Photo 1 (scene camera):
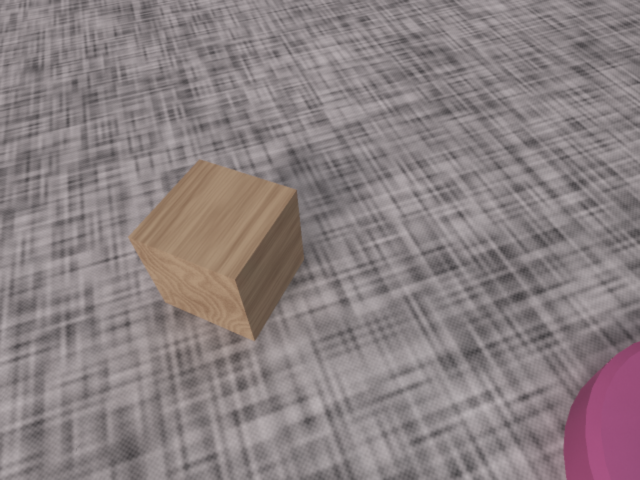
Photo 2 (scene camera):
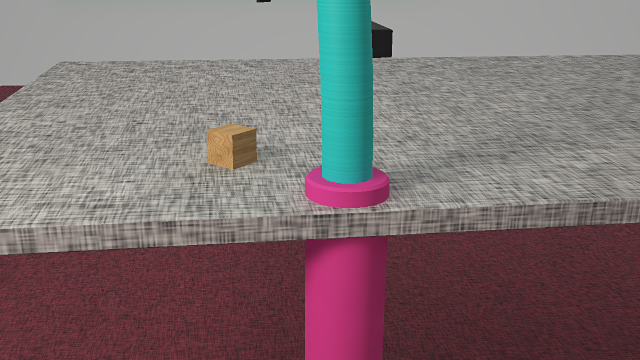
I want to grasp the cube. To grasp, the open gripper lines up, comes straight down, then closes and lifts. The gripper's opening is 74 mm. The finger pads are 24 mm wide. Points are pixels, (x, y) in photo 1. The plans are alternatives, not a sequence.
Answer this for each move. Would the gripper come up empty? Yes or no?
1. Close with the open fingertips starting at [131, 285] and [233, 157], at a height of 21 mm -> No
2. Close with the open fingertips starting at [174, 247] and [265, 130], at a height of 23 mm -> Yes
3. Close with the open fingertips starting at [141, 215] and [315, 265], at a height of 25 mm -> No
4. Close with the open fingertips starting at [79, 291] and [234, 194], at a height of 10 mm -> Yes
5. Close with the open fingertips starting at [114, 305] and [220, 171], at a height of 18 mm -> No
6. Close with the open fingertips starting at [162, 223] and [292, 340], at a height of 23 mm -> No
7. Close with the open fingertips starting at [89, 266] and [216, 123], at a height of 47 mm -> Yes
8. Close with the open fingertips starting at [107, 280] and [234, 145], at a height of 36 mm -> No
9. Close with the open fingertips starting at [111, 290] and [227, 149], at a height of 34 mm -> No
